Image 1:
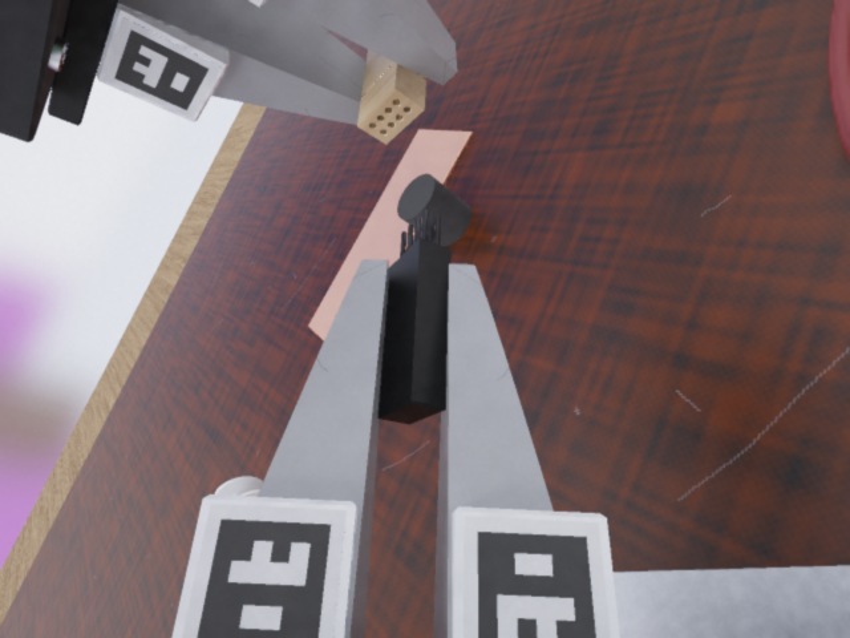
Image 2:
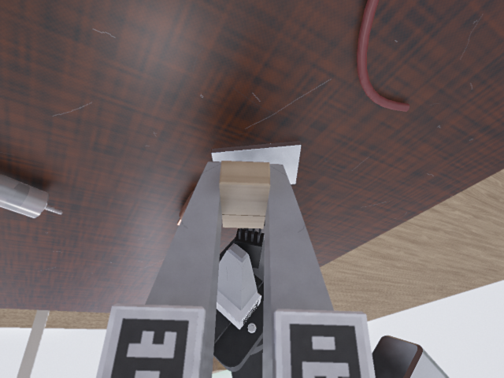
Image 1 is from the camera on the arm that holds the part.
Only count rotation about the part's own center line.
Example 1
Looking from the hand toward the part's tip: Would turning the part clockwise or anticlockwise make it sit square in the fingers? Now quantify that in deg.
28 deg anticlockwise
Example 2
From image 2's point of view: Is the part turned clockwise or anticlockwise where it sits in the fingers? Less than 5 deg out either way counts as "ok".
anticlockwise
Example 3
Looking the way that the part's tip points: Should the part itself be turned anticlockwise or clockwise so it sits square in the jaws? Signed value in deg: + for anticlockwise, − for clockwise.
+28
